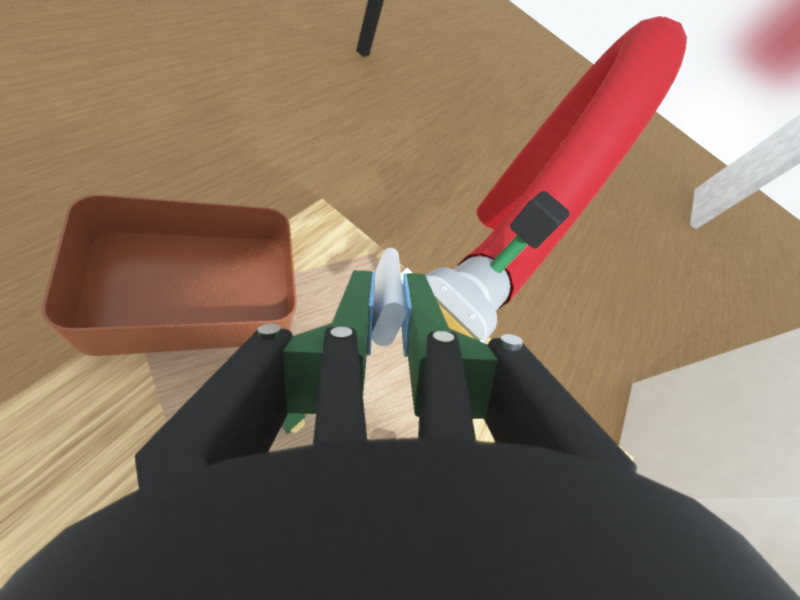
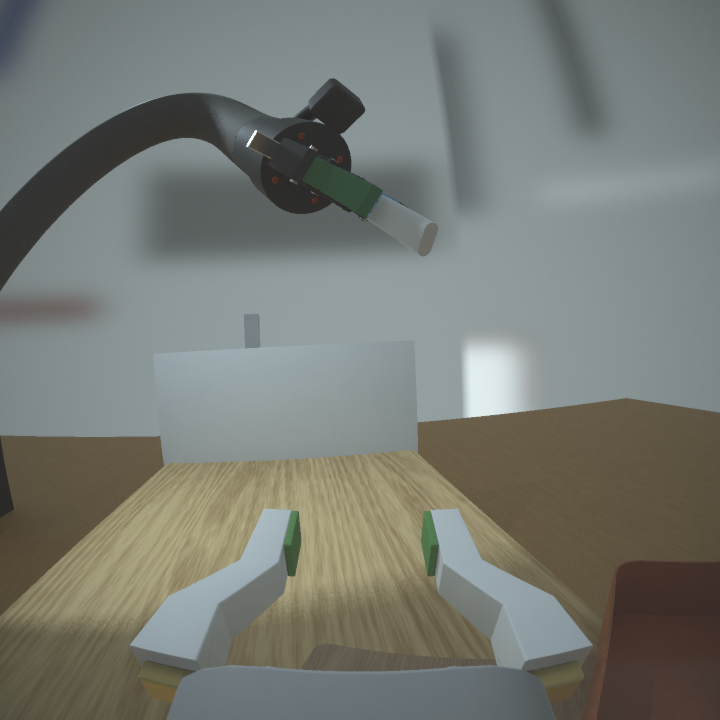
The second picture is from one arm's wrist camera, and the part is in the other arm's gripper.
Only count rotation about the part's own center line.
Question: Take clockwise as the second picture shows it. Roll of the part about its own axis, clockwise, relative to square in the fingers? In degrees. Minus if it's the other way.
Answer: -19
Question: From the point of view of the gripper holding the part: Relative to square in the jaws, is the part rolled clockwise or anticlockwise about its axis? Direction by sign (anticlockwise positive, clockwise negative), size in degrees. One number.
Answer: -19
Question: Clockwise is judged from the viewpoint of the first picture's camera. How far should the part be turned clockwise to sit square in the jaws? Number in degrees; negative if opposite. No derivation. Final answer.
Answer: -19
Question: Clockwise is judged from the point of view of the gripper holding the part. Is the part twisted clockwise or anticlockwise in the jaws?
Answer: clockwise
